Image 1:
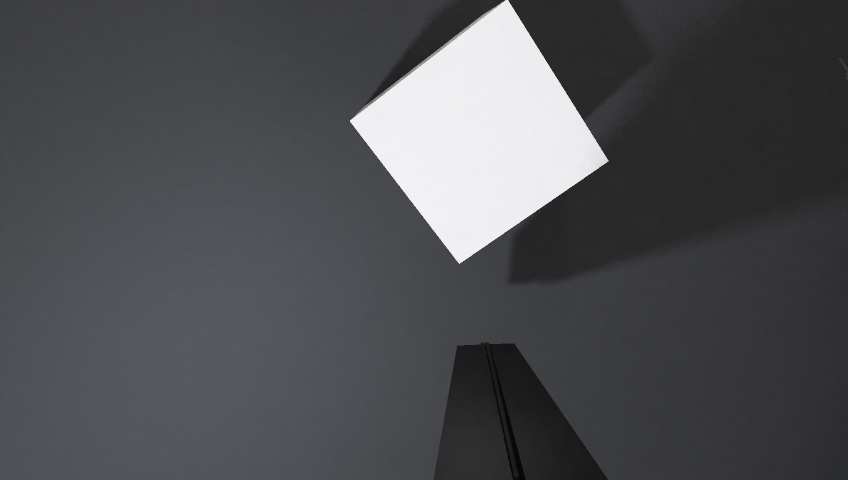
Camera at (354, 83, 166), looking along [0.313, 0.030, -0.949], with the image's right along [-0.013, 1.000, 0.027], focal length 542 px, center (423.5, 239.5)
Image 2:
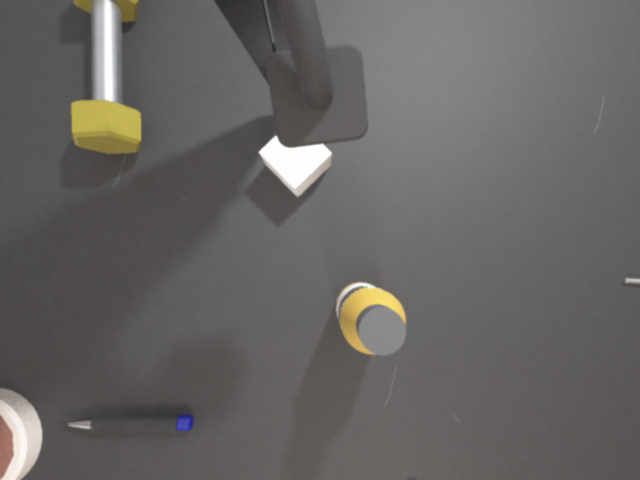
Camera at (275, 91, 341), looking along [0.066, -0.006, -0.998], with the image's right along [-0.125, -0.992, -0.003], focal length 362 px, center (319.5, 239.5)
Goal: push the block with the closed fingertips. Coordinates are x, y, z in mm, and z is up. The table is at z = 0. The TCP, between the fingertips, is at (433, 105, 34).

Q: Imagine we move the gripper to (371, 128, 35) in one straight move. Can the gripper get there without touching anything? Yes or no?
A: No

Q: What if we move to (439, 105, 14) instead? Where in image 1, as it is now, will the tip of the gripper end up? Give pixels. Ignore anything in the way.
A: (474, 345)

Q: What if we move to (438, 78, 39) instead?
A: (386, 387)

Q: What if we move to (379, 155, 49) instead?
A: (727, 184)

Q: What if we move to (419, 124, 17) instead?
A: (542, 293)

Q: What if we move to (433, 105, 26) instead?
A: (480, 346)
